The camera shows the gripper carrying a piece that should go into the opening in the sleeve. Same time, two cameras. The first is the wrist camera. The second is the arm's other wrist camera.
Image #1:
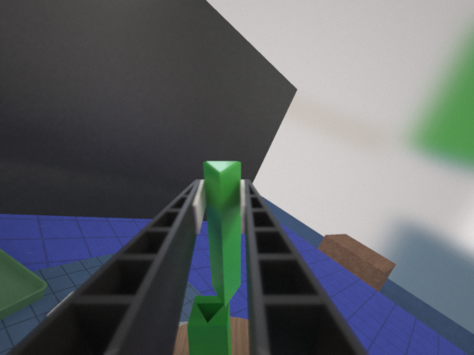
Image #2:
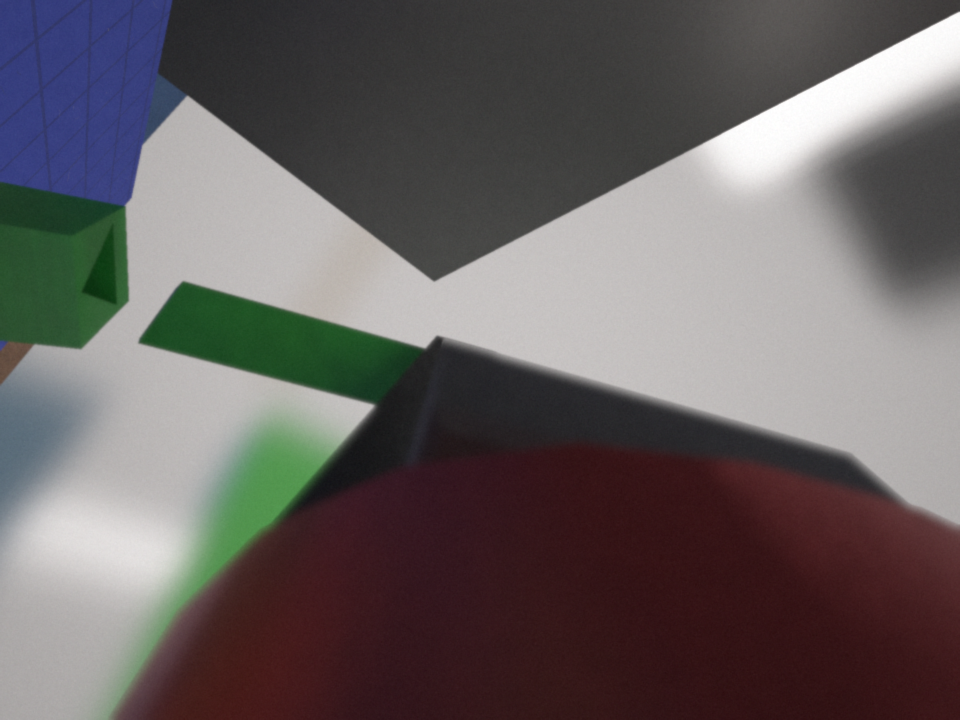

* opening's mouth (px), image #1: (209, 309)
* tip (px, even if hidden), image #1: (225, 293)
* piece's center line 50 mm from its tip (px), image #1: (223, 227)
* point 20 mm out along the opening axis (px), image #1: (208, 280)
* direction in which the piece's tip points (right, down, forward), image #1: [0.01, 0.91, 0.42]
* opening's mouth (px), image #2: (104, 273)
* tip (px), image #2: (163, 323)
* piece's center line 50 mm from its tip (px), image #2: (377, 380)
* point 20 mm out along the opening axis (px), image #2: (210, 289)
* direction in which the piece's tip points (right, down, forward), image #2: [-0.96, -0.27, -0.12]
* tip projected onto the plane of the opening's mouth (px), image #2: (108, 316)
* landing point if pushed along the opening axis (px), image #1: (226, 308)
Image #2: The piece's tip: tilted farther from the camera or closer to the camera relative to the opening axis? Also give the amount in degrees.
farther, 13°
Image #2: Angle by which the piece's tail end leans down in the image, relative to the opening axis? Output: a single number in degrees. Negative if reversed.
8
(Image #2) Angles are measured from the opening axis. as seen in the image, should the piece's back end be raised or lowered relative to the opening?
it should be raised.
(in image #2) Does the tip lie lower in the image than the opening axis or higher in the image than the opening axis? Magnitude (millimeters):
lower, 9.2 mm
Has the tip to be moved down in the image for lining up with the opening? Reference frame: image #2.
no
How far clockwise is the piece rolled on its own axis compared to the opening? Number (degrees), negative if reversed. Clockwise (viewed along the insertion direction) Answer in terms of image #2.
0
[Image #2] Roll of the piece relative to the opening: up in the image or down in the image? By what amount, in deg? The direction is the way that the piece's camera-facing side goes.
0°
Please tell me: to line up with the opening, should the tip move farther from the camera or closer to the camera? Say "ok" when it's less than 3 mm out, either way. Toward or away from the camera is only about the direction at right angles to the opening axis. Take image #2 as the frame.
closer
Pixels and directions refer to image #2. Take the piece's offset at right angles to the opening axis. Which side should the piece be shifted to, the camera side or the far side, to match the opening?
The camera side, 4.9 mm.
